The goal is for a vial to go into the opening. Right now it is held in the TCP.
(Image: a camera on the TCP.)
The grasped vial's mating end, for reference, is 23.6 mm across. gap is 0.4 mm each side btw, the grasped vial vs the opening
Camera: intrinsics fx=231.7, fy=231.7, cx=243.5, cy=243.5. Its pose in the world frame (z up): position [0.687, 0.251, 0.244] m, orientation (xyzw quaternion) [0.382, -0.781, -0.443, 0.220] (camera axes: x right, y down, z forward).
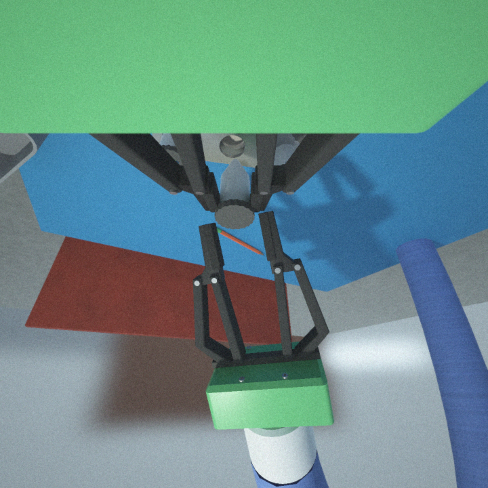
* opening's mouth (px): (232, 147)
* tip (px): (235, 161)
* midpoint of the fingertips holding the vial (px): (234, 203)
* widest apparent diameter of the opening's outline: 26 px
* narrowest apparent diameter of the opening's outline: 22 px
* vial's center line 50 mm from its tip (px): (234, 206)
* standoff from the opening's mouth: 24.8 mm
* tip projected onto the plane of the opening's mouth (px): (235, 143)
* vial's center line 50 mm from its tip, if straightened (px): (234, 206)

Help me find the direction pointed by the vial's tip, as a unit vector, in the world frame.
[0.00, 0.00, -1.00]

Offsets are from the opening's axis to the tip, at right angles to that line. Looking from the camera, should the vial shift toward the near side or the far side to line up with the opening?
Far side

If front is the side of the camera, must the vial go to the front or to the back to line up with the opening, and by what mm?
To the back, 4.0 mm.

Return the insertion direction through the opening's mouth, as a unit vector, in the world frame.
[0.00, 0.00, -1.00]
